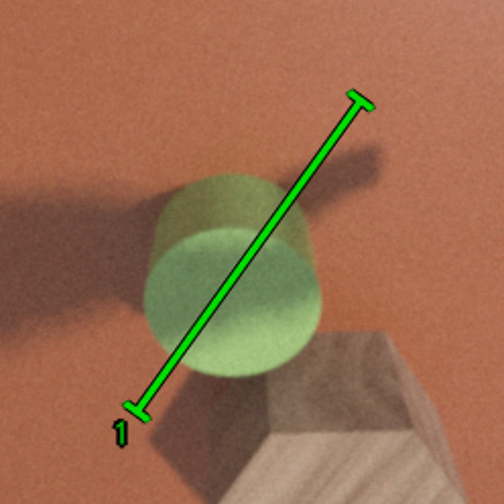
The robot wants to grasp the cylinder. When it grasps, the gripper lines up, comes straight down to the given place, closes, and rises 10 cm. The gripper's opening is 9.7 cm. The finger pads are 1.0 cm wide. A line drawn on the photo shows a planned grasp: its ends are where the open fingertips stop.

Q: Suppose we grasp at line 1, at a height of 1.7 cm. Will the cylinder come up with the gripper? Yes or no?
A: Yes
